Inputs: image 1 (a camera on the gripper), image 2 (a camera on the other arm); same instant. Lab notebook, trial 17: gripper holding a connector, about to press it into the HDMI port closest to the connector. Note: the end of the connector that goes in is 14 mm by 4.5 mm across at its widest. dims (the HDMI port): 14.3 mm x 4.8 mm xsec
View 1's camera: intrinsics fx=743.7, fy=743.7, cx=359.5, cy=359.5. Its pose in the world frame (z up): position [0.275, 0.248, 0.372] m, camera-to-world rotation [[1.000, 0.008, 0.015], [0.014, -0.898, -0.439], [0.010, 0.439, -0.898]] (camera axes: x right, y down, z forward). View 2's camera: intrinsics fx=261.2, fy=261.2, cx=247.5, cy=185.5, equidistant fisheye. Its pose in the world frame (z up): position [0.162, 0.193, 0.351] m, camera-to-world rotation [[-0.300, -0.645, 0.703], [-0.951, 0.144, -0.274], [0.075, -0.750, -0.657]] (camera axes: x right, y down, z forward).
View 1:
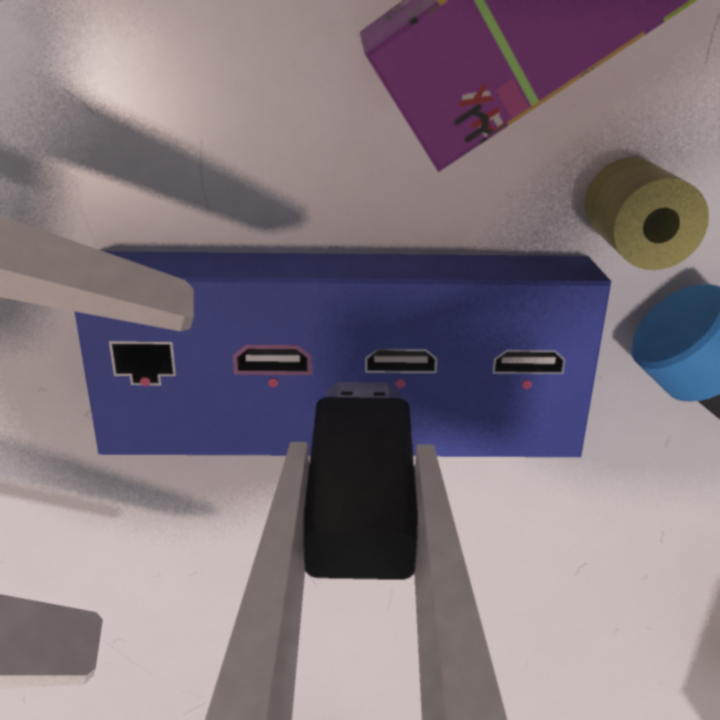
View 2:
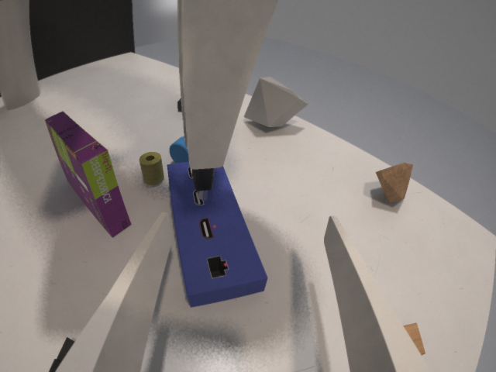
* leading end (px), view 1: [363, 391]
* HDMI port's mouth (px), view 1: [401, 361]
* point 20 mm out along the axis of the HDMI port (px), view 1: [407, 408]
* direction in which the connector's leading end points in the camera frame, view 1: [0.01, -0.51, 0.86]
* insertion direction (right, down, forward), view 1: [-0.01, -0.44, 0.90]
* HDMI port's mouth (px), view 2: [198, 197]
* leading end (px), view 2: [201, 192]
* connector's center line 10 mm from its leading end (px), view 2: [201, 179]
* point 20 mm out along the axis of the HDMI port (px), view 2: [196, 173]
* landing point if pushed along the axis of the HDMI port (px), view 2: [201, 205]
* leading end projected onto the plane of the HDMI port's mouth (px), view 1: [362, 365]
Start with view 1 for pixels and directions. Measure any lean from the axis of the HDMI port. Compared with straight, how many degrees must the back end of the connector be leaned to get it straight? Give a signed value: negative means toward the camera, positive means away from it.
-4.8°
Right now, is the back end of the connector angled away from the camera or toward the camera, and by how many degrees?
Away from the camera, 4.8 degrees
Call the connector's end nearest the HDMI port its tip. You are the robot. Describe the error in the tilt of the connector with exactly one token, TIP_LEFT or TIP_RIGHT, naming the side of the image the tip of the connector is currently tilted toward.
TIP_RIGHT
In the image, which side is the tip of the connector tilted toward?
Right
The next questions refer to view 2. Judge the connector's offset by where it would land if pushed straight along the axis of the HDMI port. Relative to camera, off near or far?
Near
